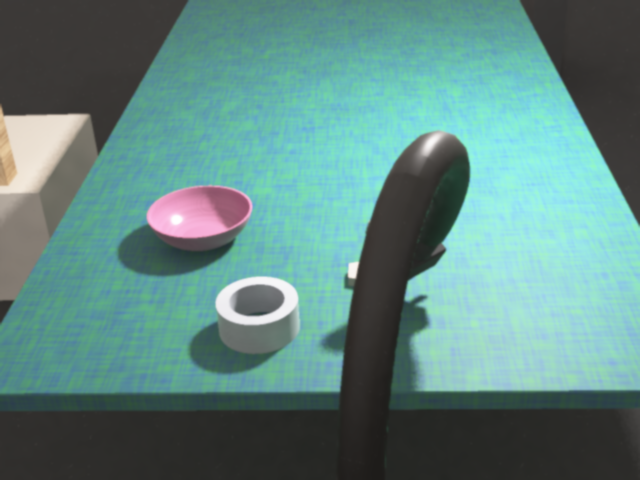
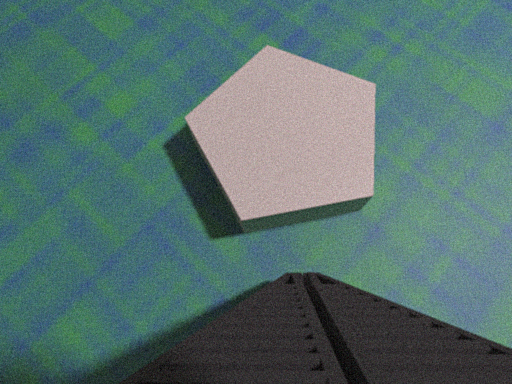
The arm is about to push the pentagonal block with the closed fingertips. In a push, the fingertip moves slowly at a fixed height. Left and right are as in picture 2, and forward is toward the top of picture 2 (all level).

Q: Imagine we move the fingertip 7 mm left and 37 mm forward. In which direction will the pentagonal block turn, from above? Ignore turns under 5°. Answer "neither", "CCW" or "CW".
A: CW

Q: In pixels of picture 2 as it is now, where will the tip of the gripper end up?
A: (273, 172)

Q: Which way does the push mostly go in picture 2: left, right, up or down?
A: up
